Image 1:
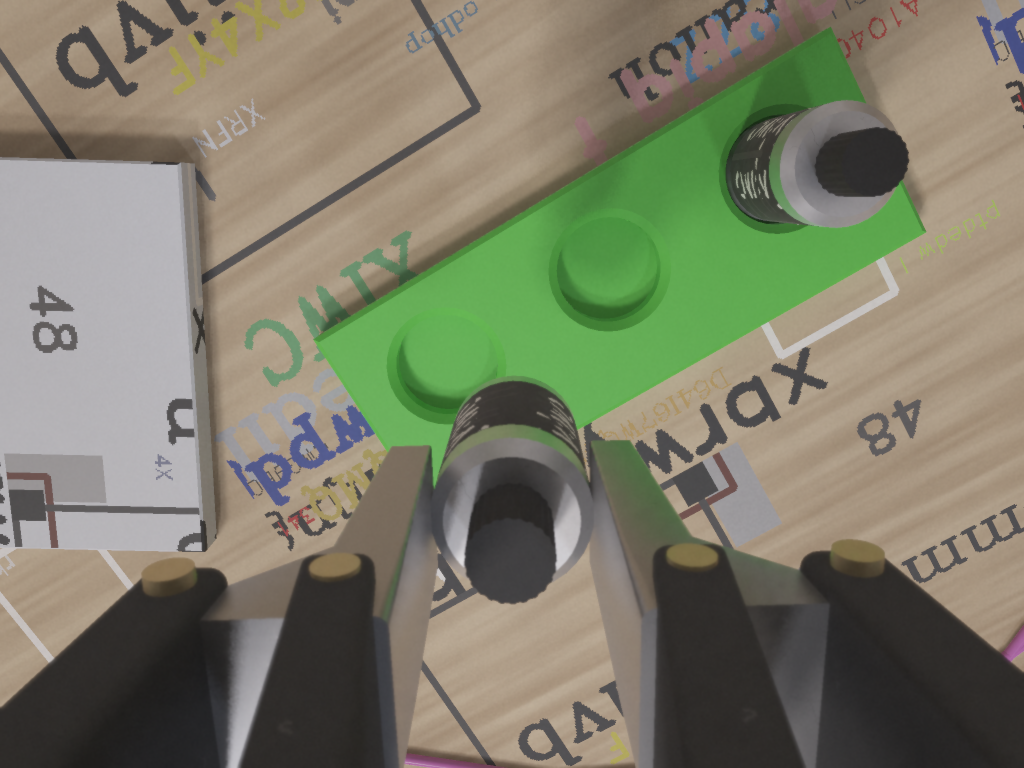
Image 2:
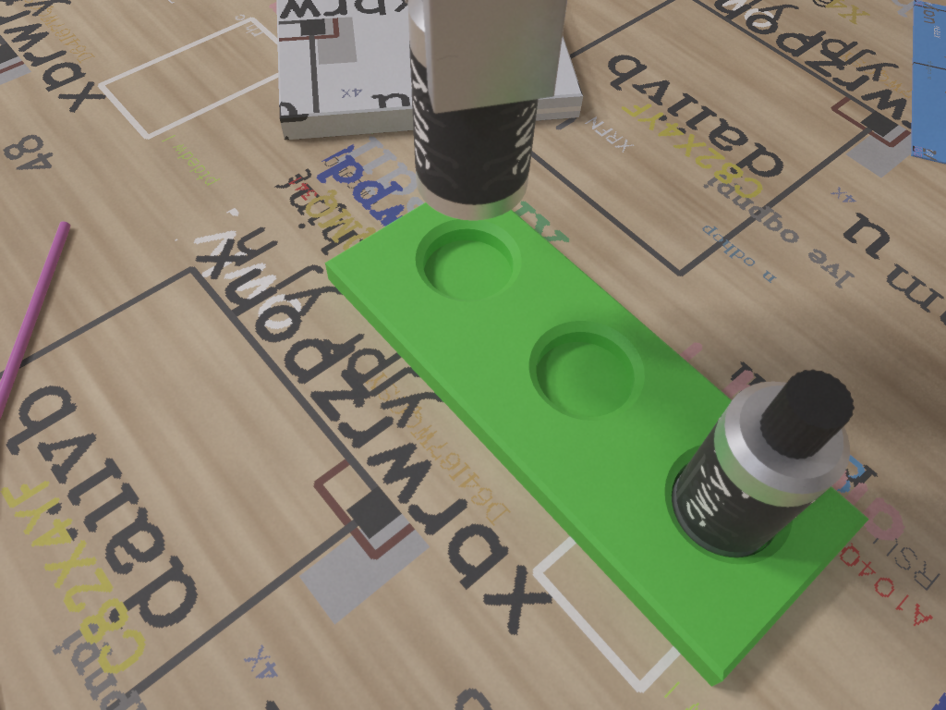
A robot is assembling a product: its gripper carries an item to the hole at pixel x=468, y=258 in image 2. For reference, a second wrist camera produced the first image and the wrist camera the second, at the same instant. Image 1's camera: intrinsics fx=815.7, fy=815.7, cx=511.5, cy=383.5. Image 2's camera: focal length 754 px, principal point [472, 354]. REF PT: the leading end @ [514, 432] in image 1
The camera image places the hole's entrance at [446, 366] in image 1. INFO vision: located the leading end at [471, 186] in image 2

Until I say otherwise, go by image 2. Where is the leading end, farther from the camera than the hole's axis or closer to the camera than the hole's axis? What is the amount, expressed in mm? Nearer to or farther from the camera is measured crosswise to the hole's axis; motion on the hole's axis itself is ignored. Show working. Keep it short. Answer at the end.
Image 2: leading end at [471, 186], hole at [468, 258]
Image 1: leading end at [514, 432], hole at [446, 366]
Let g be the gap along the axis, d the offset away from image 2's camera, and s the offset to the right in image 2
s ≈ -0.1 mm
In image 2 it looks 14.6 mm out along the axis: 0.63 g + 0.78 d = 14.6
In image 1 it looks 15.7 mm across the axis (right is positive): -0.99 d - 0.11 s = 15.7
Solving: g = 42.8 mm, d = -15.8 mm
=> closer, 15.8 mm
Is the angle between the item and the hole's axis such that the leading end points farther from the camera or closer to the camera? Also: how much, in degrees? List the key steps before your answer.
Leading end at [471, 186]
10 mm back along its center line: [473, 148]
If it were straight, that would be at [473, 149]
The difference has a component of 0.9 px farther from the camera
At about 3.67 px/mm, that's 0.9 / 3.67 = 0.2 mm
Its rear end leans asin(0.2 / 10) = 1° that way, so its leading end points closer to the camera
=> closer, 1°
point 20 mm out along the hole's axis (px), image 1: [440, 386]
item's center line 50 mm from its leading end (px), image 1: [510, 549]
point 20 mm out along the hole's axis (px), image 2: [471, 205]
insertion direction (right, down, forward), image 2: [-0.03, 0.53, 0.85]
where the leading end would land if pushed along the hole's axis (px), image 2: [466, 307]
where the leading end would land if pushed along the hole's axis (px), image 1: [512, 380]
